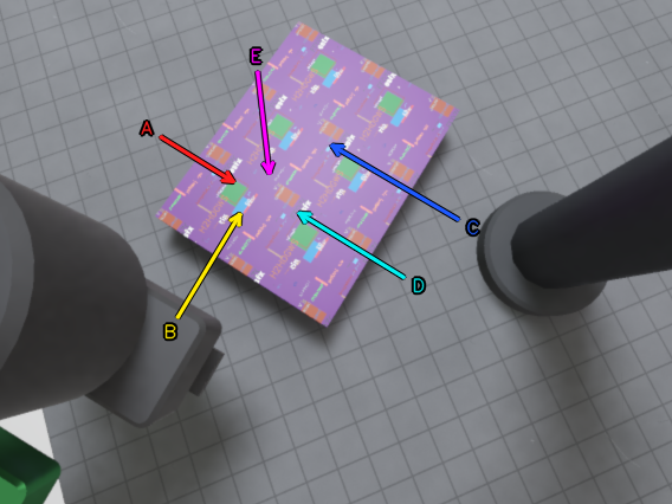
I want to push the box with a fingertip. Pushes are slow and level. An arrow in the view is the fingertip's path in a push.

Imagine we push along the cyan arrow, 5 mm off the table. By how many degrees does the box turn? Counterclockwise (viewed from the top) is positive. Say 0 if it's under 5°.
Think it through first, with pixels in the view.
The push goes from (403, 277) to (299, 213).
In the view, it goes mostly left.
The center of mass is at (312, 170). Projected to the push's height, it's at (312, 176).
The push's line passes below the center of mass.
Pushing left, below the center of mass, turns it clockwise.
Answer: -22
